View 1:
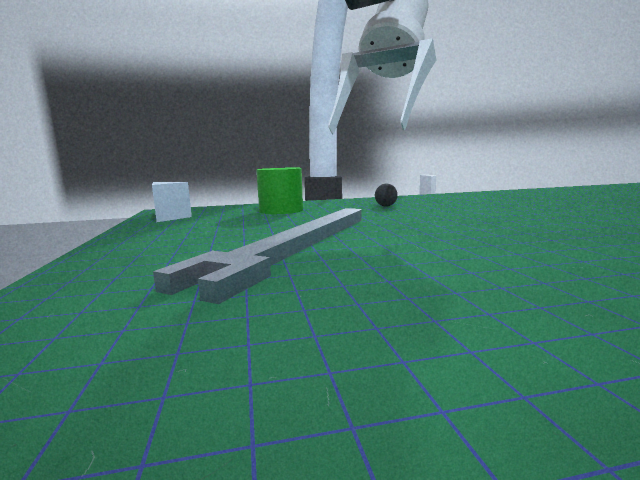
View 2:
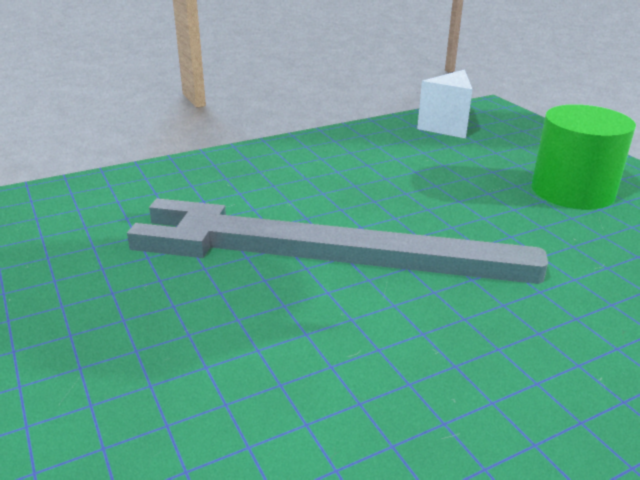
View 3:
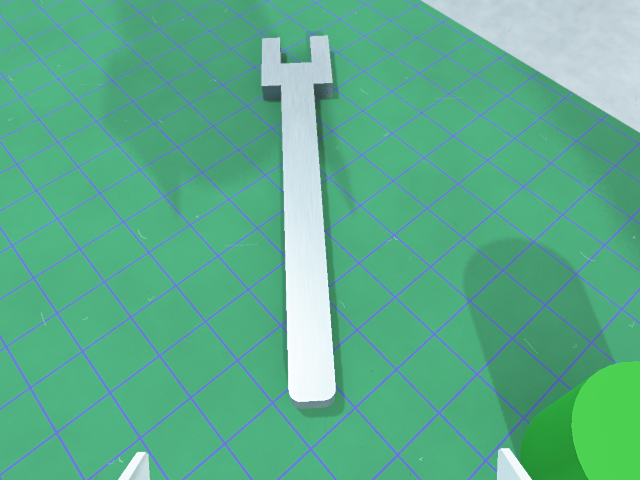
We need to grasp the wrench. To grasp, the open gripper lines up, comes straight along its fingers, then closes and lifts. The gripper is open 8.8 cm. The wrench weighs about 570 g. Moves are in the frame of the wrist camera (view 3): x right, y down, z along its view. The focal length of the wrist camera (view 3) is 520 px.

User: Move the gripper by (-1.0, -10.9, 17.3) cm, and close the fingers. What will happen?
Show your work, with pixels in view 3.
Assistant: Open fingertips: (229, 155) and (379, 154)
Their height above the table: 1.1 cm
Way in: clear.
The fingers overlap it by 0.8 cm from their tips.
Width at the pads: 2.0 cm
Once gripped, the pads press on it head-on.
Weight: about 570 g
Center of mass: (301, 169)
The pads can hold that.
Answer: It's held firmly, and lifts cleanly.

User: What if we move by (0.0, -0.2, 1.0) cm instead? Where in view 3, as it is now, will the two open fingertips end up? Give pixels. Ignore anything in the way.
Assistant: (163, 453) and (486, 449)

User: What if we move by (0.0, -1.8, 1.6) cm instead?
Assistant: (168, 387) and (477, 383)

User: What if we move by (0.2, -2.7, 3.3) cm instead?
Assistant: (189, 345) and (467, 342)

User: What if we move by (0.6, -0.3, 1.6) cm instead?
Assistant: (188, 440) and (497, 437)

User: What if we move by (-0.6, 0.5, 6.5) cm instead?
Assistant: (190, 411) and (423, 409)
